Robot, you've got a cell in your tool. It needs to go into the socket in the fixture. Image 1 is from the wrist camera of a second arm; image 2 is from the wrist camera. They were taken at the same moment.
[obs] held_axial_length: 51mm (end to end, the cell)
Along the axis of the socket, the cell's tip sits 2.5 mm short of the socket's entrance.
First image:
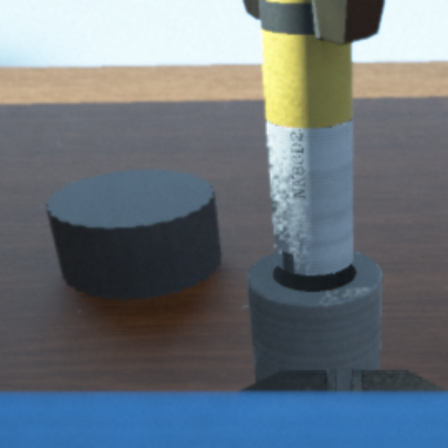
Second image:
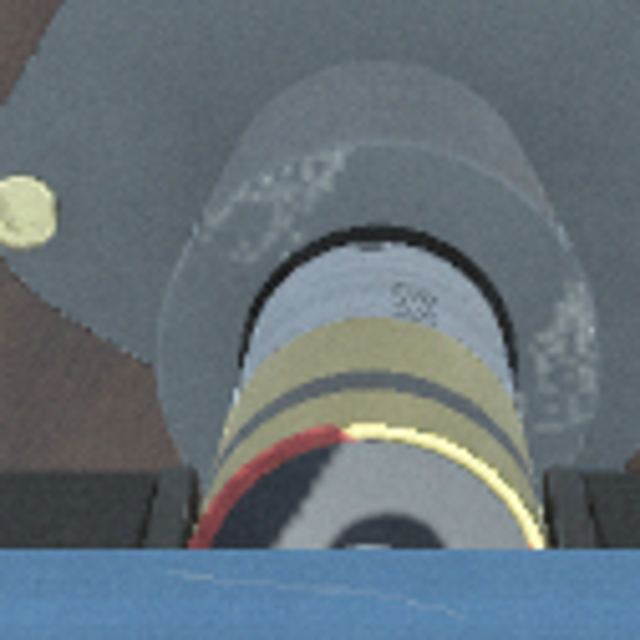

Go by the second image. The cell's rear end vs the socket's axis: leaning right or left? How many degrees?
0°

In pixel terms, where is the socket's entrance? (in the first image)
(314, 272)

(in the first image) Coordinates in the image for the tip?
(314, 260)

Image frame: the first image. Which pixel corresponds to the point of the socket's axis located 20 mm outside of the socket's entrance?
(311, 166)

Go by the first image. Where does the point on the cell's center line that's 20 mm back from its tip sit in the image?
(310, 151)

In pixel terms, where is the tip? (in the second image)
(377, 368)

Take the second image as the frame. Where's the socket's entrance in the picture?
(378, 362)

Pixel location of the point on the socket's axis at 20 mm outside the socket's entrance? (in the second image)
(378, 434)

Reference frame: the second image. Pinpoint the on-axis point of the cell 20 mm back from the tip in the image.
(374, 442)

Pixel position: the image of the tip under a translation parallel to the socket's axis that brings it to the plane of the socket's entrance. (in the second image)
(377, 360)

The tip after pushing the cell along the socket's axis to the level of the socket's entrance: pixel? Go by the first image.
(314, 272)

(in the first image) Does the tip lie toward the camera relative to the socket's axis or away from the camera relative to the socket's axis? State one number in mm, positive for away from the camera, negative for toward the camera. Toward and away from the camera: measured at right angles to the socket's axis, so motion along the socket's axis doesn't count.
0.1
